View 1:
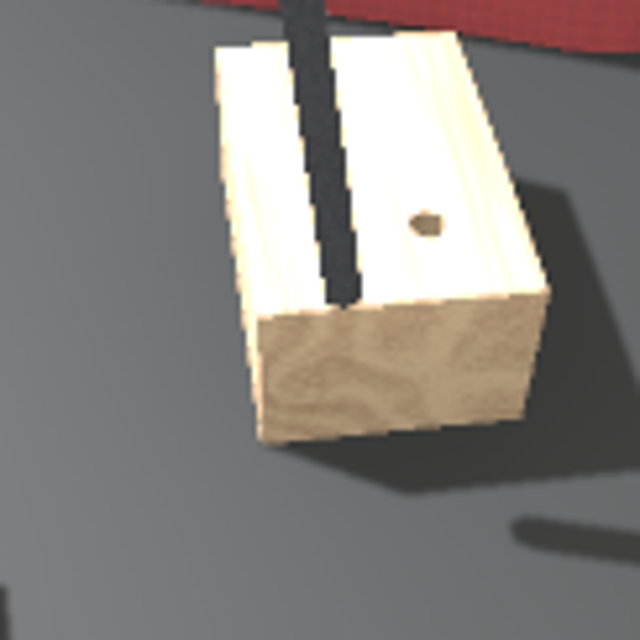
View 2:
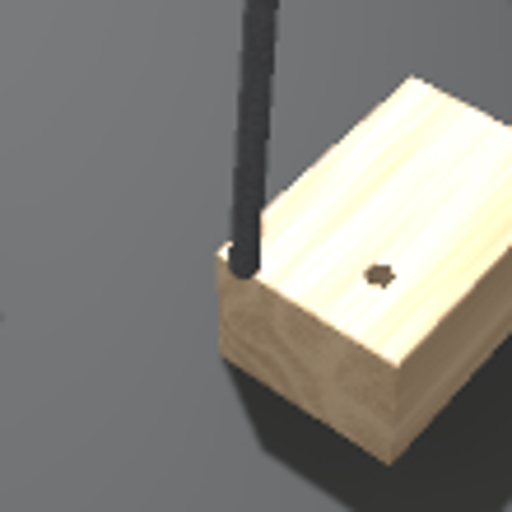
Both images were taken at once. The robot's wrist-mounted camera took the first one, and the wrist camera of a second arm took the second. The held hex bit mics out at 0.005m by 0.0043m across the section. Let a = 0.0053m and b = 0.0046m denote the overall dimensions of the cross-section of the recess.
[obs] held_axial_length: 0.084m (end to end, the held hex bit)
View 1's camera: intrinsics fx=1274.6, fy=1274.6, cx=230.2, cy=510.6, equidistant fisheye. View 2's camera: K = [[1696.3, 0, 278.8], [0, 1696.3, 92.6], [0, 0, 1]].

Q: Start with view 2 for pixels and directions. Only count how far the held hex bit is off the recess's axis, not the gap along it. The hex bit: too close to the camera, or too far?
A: Too close
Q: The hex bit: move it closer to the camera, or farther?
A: Farther
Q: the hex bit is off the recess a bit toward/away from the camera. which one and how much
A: toward, 5.4 mm
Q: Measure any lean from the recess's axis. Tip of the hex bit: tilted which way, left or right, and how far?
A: 3° to the left
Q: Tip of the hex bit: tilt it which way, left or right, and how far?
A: 3° to the right
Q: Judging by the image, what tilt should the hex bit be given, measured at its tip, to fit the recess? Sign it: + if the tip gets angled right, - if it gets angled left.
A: 3°
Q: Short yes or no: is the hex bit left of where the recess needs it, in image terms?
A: Yes
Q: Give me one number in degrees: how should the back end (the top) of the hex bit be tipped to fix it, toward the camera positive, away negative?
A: +14°
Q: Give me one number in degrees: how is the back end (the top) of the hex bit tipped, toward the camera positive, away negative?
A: -14°
